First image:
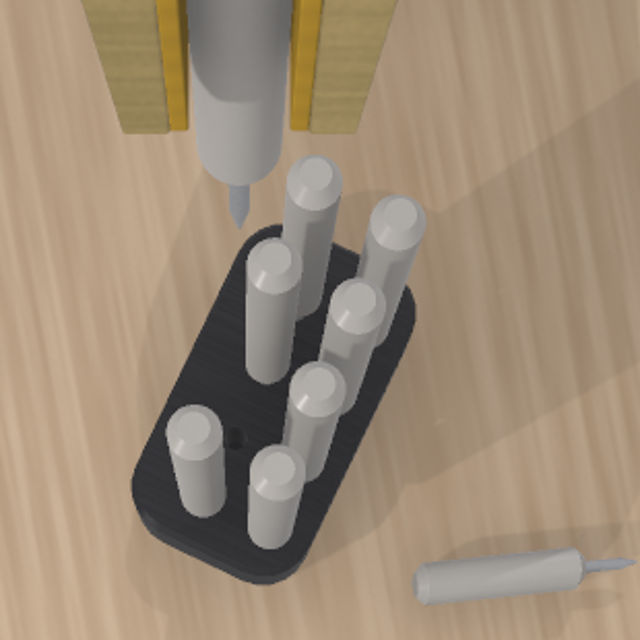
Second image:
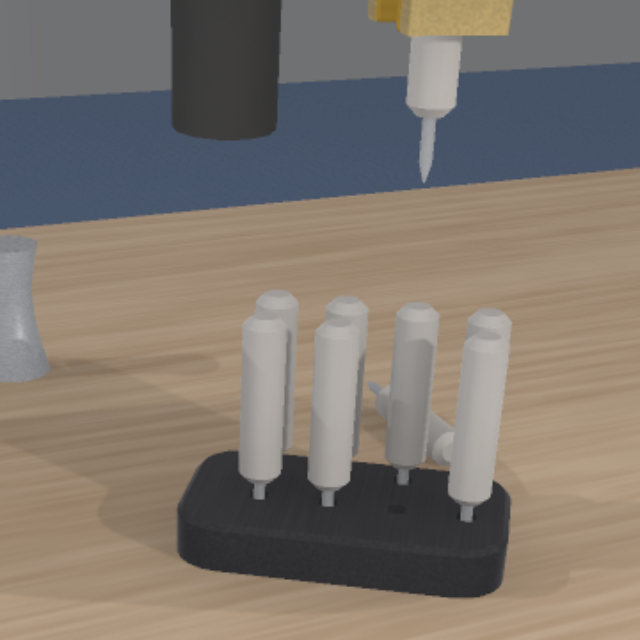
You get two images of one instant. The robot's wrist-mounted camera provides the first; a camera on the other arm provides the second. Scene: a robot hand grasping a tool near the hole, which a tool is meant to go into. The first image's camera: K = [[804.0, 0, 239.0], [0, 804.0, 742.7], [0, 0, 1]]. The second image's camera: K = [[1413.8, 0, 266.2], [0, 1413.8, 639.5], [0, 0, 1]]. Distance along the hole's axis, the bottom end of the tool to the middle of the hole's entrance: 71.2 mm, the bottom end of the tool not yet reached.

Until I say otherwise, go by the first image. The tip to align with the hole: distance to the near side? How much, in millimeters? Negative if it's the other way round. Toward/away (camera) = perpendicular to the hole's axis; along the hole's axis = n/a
0.1
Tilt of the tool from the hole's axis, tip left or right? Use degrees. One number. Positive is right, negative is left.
0.0
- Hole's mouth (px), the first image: [235, 438]
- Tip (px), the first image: [239, 228]
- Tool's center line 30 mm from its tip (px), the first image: [239, 17]
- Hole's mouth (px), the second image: [396, 509]
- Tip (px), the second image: [423, 182]
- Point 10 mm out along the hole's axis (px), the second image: [400, 468]
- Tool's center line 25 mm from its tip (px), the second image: [435, 46]
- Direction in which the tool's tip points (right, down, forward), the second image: [-0.03, 0.85, 0.52]
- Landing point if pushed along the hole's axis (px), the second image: [394, 507]
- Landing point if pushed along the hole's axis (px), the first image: [239, 438]
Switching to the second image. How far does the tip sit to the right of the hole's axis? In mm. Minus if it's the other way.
-0.4
